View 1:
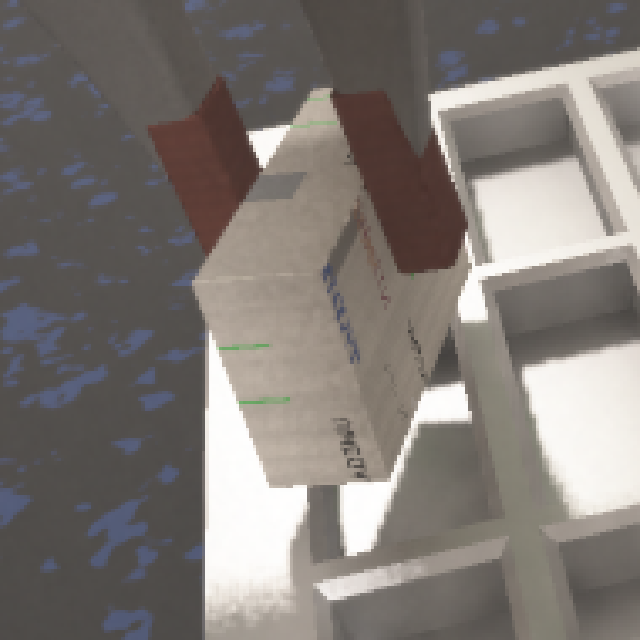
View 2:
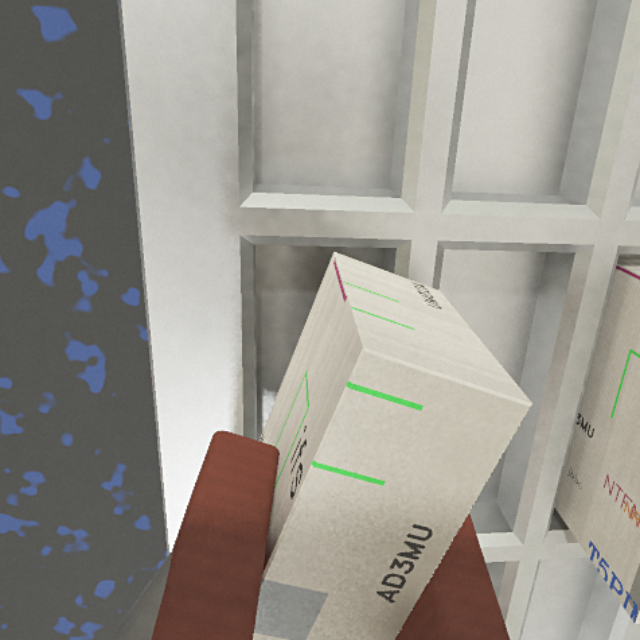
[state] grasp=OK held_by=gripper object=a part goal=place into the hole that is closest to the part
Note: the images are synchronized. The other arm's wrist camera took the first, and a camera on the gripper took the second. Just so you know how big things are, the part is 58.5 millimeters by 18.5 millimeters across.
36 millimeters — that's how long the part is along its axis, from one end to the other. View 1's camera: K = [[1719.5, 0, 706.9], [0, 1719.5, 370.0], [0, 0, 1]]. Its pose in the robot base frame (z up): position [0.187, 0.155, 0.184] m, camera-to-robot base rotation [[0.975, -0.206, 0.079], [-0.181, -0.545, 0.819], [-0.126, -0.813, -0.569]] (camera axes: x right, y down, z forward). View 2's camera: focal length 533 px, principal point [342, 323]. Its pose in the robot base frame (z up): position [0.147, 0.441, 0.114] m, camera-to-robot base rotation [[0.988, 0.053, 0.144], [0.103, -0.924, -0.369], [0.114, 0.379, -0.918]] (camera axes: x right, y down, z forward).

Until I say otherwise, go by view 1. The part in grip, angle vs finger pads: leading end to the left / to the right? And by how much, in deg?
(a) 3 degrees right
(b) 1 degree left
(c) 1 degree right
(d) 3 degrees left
d

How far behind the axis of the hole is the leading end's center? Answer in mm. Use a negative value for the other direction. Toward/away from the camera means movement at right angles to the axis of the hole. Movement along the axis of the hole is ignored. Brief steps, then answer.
View 1: leading end at [379, 370], hole at [390, 409]
View 2: leading end at [322, 422], hole at [319, 416]
Let g be the gap along the axis, d the offset away from view 1's camera, and s the offset to the right in view 1
s ≈ 0.1 mm
In view 1 it looks 6.5 mm out along the axis: 0.83 g + 0.55 d = 6.5
In view 2 it looks 1.0 mm out along the axis: 0.54 g - 0.84 d + 0.07 s = 1.0
Solving: g = 6.0 mm, d = 2.7 mm
Answer: 2.7

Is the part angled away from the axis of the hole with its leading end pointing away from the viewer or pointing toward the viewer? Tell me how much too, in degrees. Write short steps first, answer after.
If it were straight, the part would be seen about 58° from end-on
It's seen about 58° from end-on
Its tail end leans 58 - 58 = 0°
Answer: 0 degrees

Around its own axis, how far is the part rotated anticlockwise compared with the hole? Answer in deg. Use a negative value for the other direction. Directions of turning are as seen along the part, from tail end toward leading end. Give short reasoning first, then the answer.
Across its leading end, its midline runs from [324, 374] to [434, 366]
Matched to the hole, that would run from [322, 385] to [435, 356]
So it's rolled about 19° clockwise
Answer: -19

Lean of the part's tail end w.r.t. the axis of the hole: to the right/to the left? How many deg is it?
1 degree left

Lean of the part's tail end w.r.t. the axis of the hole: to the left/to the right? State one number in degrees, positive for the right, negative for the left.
-1
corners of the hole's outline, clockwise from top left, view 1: [307, 324], [443, 292], [489, 511], [324, 552]
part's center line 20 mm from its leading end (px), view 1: [345, 264]
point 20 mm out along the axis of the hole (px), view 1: [360, 305]
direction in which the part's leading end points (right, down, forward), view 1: [0.15, 0.81, 0.56]
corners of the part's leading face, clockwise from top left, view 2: [333, 251], [439, 290], [312, 556], [221, 535]
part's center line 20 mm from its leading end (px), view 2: [329, 498]
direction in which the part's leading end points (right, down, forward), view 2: [-0.09, -0.37, 0.92]
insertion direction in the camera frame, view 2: [-0.11, -0.38, 0.92]
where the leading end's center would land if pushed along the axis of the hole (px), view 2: [319, 404]
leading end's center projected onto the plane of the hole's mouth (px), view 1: [388, 400]

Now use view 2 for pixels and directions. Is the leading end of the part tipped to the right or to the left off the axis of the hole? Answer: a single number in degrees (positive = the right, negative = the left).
1
